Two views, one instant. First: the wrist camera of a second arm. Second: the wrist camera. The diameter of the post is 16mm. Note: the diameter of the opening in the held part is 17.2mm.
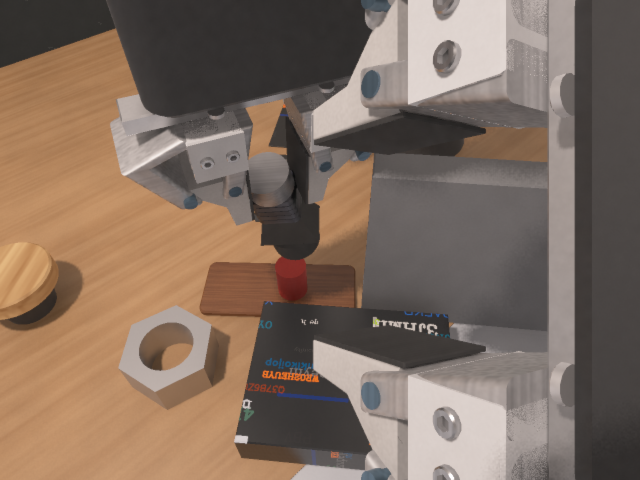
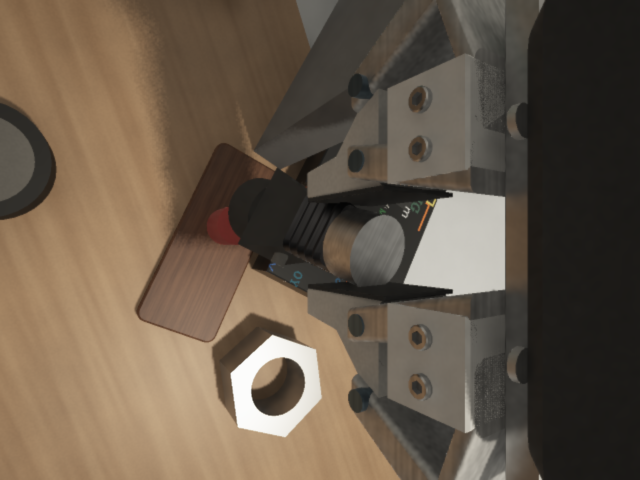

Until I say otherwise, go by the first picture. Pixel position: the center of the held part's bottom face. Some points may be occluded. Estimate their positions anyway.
(296, 238)

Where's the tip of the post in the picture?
(290, 265)

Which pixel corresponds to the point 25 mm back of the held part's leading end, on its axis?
(284, 214)

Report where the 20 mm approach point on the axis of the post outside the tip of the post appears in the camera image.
(287, 240)

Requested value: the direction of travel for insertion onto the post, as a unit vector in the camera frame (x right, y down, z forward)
[0.02, 0.66, 0.75]

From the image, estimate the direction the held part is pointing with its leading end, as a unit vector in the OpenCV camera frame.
[0.16, 0.42, 0.89]

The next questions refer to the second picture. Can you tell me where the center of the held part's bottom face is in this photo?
(257, 210)

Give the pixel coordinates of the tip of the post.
(237, 224)

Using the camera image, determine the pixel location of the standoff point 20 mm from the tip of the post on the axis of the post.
(253, 222)

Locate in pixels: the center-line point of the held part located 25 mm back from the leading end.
(298, 225)

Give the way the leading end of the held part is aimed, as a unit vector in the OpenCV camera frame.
[-0.60, -0.24, 0.76]

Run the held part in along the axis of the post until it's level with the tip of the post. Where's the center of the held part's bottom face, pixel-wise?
(241, 214)

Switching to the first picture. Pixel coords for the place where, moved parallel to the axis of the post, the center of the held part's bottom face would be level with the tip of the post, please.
(299, 265)

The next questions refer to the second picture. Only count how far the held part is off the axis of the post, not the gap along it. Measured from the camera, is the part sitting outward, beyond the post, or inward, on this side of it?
Outward

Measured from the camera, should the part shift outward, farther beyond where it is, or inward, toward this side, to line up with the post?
Inward

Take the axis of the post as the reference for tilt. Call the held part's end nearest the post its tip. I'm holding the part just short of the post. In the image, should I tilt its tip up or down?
Down

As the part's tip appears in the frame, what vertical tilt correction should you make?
Tip tilted down

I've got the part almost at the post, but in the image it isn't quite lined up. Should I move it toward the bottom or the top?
bottom

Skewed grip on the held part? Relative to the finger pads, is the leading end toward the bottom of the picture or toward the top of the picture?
up

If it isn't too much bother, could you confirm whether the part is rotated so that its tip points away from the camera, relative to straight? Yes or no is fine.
No

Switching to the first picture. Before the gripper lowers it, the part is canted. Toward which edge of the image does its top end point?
Left
